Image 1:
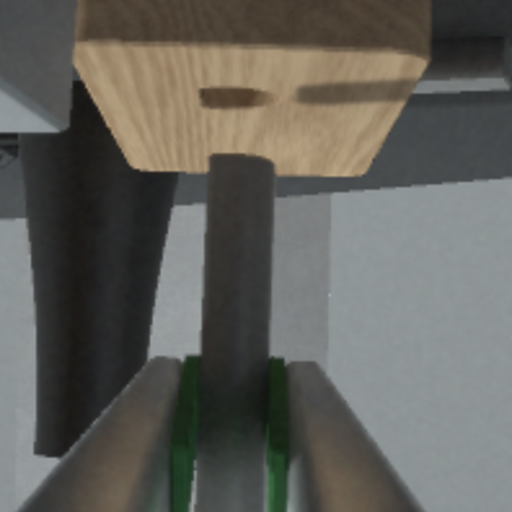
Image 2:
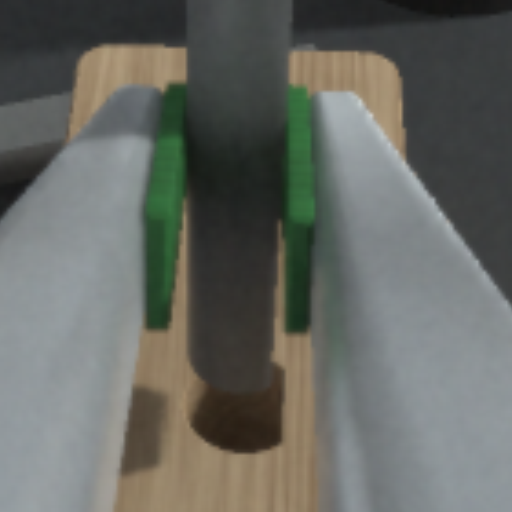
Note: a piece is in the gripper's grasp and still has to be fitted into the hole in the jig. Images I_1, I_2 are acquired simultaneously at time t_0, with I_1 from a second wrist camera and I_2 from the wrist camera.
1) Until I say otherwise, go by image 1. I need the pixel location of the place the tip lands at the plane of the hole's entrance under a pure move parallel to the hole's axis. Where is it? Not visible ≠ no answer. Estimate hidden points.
[235, 100]
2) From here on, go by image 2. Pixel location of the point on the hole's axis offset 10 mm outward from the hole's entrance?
[245, 347]
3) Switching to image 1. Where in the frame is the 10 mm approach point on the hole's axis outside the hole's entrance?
[229, 173]
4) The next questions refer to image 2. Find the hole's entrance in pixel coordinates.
[244, 404]
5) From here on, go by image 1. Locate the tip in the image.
[233, 160]
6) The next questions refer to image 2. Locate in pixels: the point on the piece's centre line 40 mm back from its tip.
[250, 72]
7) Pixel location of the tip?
[240, 353]
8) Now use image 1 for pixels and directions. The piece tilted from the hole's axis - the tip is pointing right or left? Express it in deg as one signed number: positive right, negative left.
+0.4
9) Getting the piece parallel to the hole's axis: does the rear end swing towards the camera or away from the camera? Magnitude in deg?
0.0 deg
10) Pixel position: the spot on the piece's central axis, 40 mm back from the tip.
[222, 466]
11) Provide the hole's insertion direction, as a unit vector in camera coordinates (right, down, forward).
[0.03, -0.99, 0.17]
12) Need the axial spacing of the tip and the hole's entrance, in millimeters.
8.1 mm
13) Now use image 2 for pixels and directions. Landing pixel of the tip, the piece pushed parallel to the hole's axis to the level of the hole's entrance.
[239, 399]
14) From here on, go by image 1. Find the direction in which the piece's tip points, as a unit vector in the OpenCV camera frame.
[0.04, -0.99, 0.17]
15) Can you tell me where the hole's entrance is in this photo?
[231, 99]
